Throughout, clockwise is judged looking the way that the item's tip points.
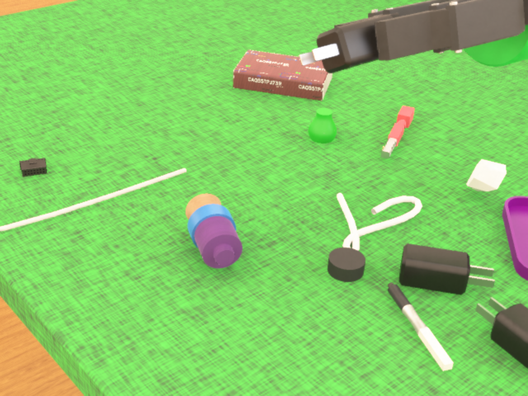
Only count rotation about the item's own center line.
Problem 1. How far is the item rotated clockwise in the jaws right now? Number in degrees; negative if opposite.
+11
